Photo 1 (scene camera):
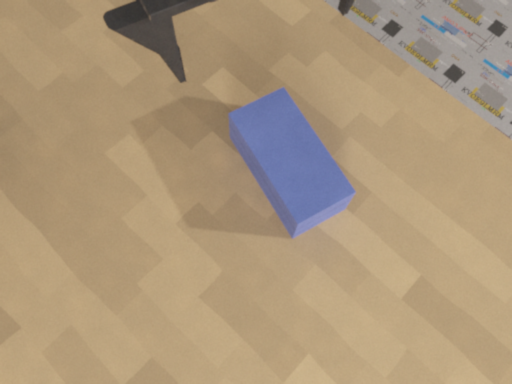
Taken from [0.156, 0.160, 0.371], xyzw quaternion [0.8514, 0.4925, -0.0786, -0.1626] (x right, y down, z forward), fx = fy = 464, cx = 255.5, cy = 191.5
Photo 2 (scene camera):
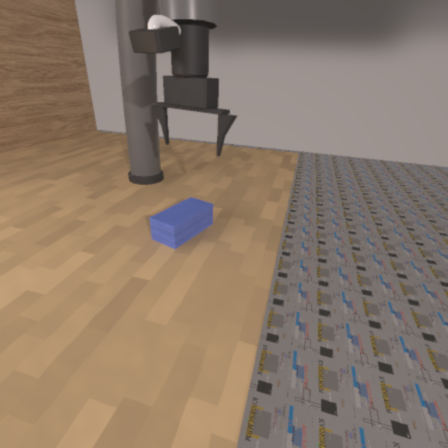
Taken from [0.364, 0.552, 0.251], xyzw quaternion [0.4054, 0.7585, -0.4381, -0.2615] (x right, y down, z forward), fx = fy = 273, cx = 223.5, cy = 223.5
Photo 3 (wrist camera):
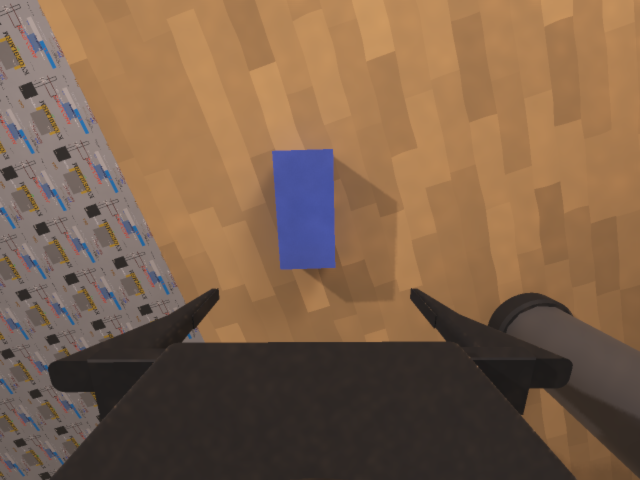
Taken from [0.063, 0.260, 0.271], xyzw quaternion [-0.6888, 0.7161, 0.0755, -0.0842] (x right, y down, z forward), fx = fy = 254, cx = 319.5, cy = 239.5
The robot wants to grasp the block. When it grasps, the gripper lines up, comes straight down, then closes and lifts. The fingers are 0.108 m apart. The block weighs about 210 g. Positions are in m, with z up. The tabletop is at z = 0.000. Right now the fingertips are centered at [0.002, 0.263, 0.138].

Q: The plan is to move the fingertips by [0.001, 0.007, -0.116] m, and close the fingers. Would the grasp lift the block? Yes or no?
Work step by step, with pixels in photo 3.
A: Open fingertips: [254, 243] and [361, 243]
Their height above the table: 0.022 m
Way in: clear.
The fingers overlap it by 0.020 m from their tips.
Width at the pads: 0.052 m
Once gripped, the pads press on it head-on.
Weight: about 210 g
Center of mass: [306, 209], 0.033 m horizontally from the middle of where it's gripped
The pads can hold that.
Answer: Yes

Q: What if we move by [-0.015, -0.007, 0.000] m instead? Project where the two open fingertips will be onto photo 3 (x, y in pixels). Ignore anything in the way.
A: [234, 317] and [421, 316]

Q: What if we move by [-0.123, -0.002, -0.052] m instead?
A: [260, 398] and [384, 397]

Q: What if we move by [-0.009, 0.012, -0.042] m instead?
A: [225, 280] and [373, 280]

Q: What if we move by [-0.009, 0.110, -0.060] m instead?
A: [109, 277] and [246, 277]
